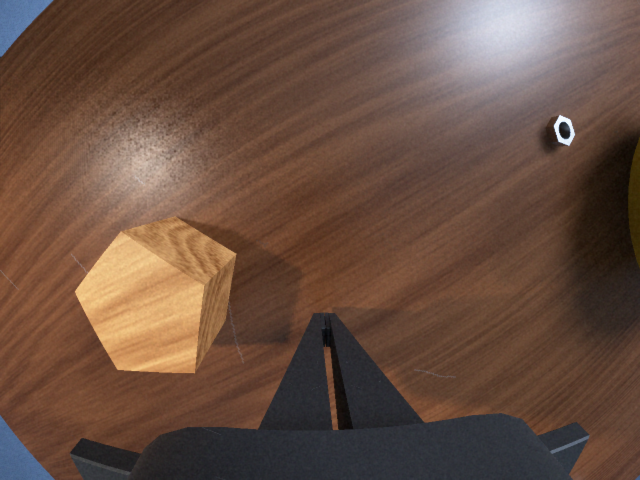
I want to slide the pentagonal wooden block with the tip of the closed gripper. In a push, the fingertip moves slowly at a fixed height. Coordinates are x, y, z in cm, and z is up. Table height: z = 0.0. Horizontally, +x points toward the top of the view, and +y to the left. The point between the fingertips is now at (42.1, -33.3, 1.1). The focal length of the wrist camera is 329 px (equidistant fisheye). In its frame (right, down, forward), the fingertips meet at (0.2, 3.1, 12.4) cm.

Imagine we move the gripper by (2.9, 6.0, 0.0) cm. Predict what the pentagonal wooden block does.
It slides, and turns counterclockwise by about 40° (seen from above).

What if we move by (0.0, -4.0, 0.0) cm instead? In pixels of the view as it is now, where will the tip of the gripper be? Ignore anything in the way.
(423, 317)

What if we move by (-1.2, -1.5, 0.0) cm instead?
(361, 346)

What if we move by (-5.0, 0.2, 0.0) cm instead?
(319, 420)

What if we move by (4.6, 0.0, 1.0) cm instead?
(324, 200)
